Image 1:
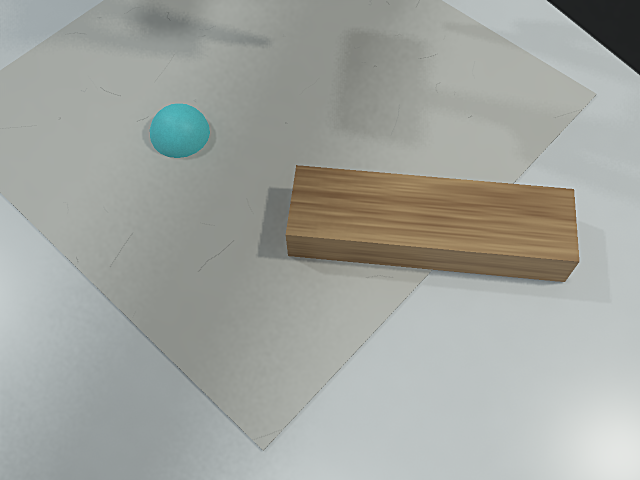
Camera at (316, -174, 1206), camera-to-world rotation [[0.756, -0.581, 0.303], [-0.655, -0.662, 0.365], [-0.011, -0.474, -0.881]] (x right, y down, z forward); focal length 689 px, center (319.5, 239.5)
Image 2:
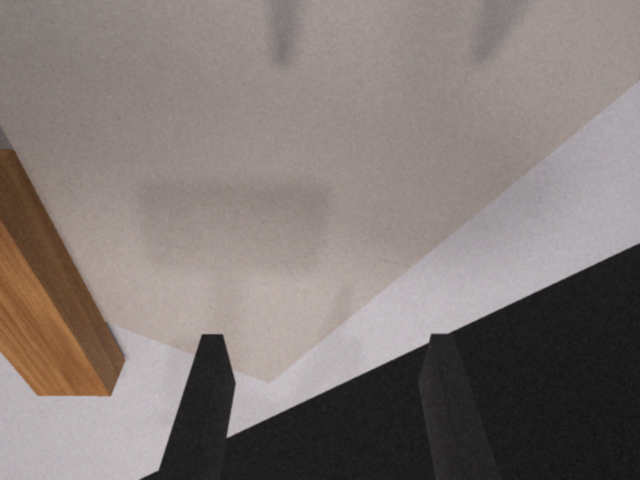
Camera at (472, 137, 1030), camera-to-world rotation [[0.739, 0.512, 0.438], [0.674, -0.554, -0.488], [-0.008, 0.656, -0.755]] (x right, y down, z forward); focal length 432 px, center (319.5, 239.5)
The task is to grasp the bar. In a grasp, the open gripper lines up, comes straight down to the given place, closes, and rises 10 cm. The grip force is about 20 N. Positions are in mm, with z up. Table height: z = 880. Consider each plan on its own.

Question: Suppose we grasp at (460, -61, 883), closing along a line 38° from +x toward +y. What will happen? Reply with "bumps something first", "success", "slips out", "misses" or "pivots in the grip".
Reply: success

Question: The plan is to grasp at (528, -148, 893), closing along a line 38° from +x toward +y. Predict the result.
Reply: The fingers miss it, and close on air.

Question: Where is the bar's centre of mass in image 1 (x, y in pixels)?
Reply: (429, 223)

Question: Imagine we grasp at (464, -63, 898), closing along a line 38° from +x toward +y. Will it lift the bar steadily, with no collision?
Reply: Yes

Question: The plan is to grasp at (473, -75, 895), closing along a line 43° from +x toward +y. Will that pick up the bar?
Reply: Yes.

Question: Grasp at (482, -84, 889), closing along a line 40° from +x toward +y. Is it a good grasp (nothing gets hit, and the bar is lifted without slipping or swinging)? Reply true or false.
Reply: true
